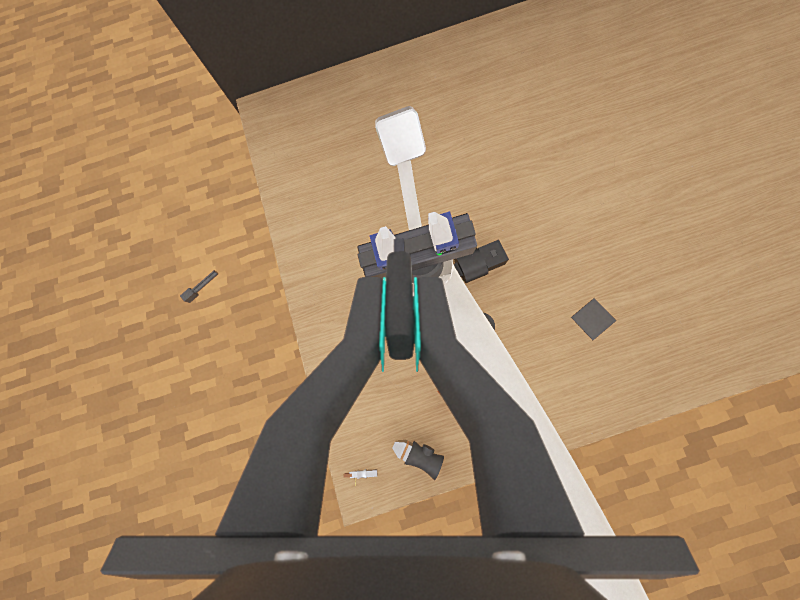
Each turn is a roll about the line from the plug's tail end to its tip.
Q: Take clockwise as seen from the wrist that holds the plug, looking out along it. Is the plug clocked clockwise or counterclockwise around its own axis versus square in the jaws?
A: Counterclockwise
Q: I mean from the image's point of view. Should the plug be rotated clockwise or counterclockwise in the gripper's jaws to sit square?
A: Clockwise
